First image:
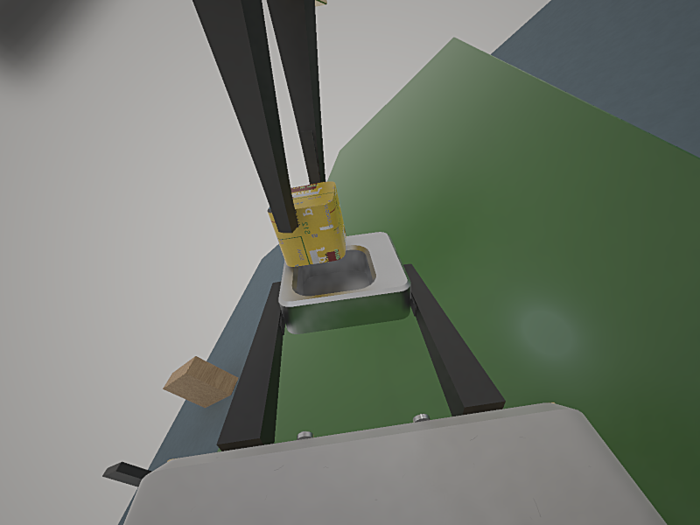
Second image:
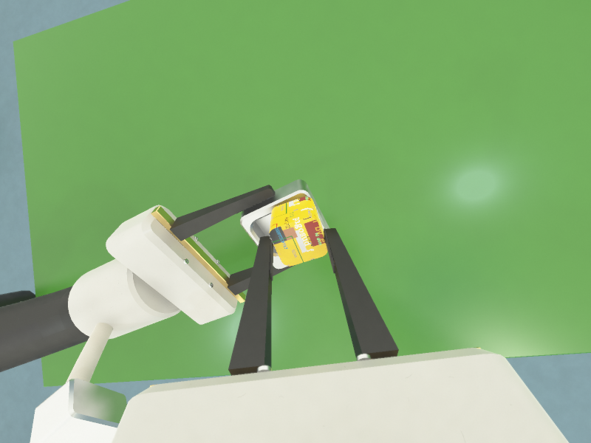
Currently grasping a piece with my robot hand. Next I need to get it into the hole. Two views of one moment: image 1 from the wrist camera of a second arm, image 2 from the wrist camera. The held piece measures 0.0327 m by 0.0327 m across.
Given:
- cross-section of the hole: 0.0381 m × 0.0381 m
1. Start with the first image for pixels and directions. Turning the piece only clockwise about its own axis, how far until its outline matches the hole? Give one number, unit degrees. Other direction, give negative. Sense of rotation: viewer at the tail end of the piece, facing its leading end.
-6
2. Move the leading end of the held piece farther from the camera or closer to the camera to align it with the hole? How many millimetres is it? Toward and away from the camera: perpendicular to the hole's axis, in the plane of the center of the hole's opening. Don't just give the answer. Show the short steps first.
The first image: leading end at (317,248), hole at (333,267)
The second image: leading end at (297,219), hole at (281,233)
Let g be the gap along the axis, d the offset away from the first image's camera, and s the offset to the right in the first image
s ≈ -6.5 mm
In the first image it looks 12.4 mm out along the axis: 0.83 g + 0.56 d + 0.01 s = 12.4
In the second image it looks 12.4 mm across the axis (right is positive): 0.87 d + 0.5 s = 12.4
Solving: g = 2.9 mm, d = 18.0 mm
So: Closer, 18.0 mm
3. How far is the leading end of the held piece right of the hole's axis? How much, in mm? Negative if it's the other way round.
-6.5
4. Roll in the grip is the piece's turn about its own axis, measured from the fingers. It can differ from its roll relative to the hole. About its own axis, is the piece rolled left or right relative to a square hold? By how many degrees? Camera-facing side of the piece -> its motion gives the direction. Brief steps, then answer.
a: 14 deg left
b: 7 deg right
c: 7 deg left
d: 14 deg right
Across its leading end, its midline runs from (290,252) to (345,243)
Square in the fingers, that would run from (291,248) to (344,247)
So it's rolled about 14° right
So: d
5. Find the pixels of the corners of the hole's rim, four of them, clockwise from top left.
(298,253), (363,245), (374,284), (295,295)
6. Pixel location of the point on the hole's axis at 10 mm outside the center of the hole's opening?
(330,251)
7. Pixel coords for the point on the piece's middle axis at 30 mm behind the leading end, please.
(303,198)
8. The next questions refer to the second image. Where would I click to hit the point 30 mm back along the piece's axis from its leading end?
(298,241)
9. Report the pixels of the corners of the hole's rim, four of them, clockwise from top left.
(248,225), (292,205), (312,240), (272,257)
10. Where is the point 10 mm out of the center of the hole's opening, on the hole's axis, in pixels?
(281,240)
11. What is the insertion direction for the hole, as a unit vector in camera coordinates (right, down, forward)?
[-0.06, -0.57, 0.82]
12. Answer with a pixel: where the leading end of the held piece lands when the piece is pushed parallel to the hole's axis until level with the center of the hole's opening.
(296,217)
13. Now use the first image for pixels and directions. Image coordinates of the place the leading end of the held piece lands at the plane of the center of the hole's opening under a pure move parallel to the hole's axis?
(318,252)
